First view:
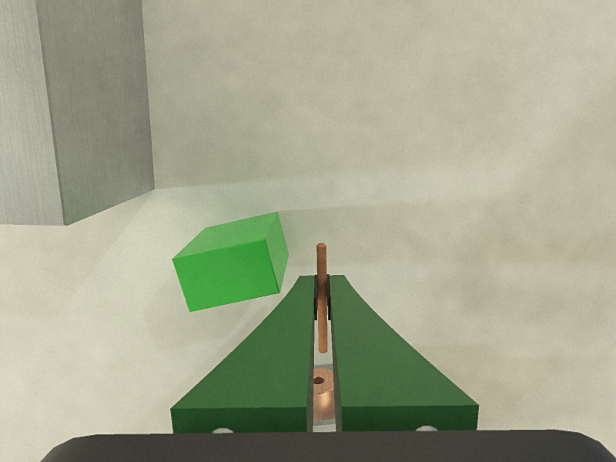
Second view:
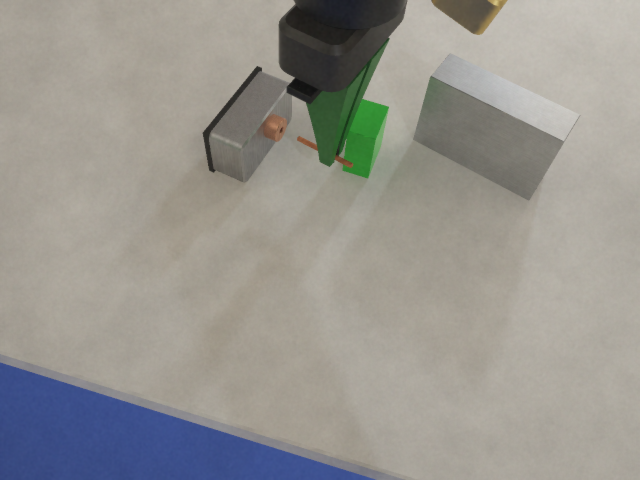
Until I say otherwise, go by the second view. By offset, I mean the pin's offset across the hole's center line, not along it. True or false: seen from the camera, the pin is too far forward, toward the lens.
True
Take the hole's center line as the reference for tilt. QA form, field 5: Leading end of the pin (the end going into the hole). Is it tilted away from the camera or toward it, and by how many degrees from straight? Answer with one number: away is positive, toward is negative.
3°
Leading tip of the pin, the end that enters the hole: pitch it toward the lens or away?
Toward the lens
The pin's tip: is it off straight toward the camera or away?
Away, by 3°.
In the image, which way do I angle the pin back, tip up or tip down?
Tip down
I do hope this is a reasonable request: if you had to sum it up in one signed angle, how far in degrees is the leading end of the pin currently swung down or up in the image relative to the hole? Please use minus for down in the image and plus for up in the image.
+4°
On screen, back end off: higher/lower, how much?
Lower, 4°
